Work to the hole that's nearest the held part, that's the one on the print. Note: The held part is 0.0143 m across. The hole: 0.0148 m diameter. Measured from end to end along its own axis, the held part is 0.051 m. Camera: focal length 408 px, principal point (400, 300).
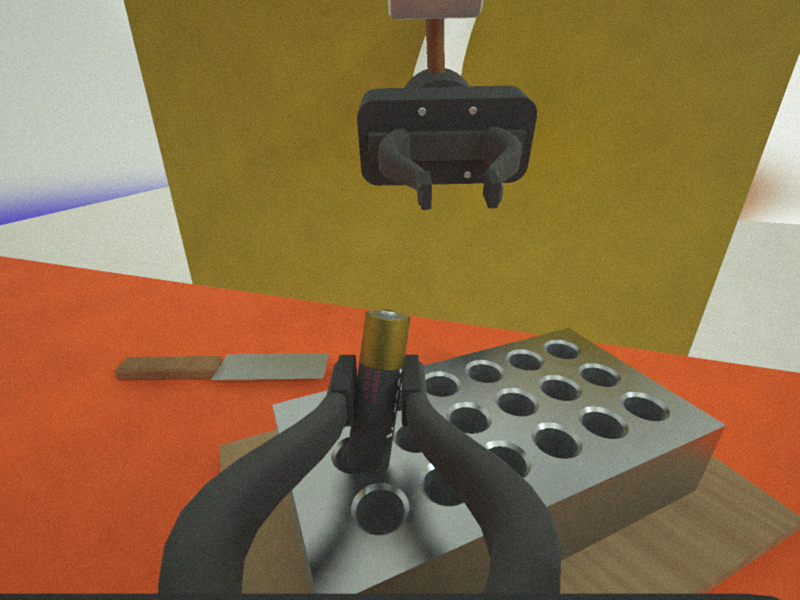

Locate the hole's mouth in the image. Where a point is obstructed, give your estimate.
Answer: (356, 453)
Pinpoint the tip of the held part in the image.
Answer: (367, 461)
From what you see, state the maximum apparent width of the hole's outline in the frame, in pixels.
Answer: 43 px
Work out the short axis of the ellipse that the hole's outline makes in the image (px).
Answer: 33 px
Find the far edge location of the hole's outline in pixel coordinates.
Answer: (355, 438)
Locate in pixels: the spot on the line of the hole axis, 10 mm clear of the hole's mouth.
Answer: (355, 431)
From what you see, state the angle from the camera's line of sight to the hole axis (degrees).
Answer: 44°
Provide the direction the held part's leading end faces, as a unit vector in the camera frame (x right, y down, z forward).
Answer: [-0.14, 0.98, 0.15]
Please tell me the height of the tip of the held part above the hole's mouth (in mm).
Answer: 2 mm
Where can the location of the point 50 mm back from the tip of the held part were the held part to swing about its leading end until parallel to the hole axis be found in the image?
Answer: (361, 331)
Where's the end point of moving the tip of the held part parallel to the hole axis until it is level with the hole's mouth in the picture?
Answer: (368, 466)
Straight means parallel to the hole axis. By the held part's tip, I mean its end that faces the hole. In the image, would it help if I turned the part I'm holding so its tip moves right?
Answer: Yes
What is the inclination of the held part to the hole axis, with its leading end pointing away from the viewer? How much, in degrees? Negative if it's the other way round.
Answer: -16
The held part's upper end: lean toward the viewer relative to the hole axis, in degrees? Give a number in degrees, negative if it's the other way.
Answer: -16
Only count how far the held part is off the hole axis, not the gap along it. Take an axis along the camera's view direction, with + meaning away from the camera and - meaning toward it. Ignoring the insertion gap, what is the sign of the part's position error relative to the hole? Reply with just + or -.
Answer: -
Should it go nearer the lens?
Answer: No
